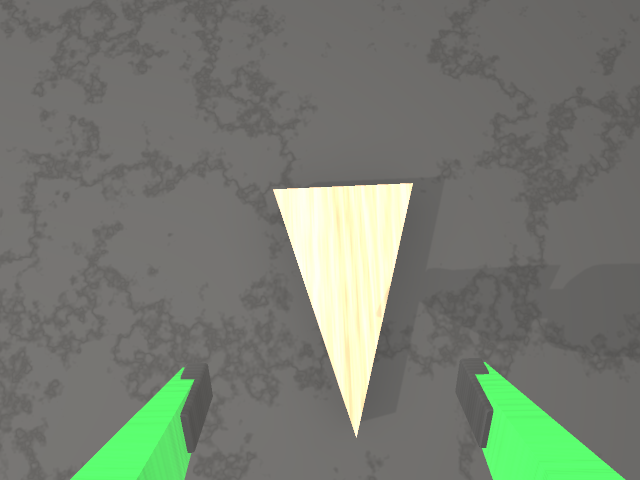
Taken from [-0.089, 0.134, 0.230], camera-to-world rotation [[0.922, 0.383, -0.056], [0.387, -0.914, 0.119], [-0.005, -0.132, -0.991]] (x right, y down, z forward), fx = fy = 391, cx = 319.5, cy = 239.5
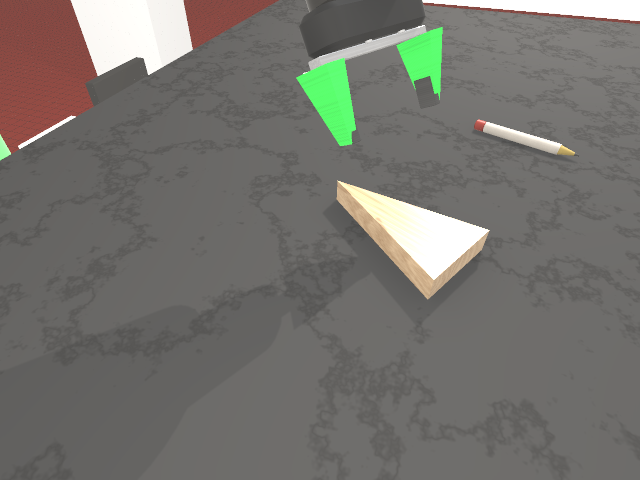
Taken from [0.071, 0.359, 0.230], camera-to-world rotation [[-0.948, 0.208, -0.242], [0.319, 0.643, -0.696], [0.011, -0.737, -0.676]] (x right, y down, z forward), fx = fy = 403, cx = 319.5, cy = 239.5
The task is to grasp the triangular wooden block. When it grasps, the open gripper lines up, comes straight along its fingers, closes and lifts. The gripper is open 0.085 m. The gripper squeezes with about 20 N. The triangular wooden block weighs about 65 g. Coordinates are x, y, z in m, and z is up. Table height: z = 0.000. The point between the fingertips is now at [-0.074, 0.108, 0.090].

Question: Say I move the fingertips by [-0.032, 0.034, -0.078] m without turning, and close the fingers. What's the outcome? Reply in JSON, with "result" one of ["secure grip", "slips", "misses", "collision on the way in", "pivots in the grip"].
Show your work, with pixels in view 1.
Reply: Open fingertips: [223, 267] and [376, 264]
Their height above the table: 0.012 m
Way in: a finger hits the triangular wooden block at [381, 288].
Answer: {"result": "collision on the way in"}

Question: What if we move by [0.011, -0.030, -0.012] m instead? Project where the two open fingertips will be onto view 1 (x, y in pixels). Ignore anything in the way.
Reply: [213, 464] and [445, 460]

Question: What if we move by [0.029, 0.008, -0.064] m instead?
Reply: [305, 359] and [474, 356]
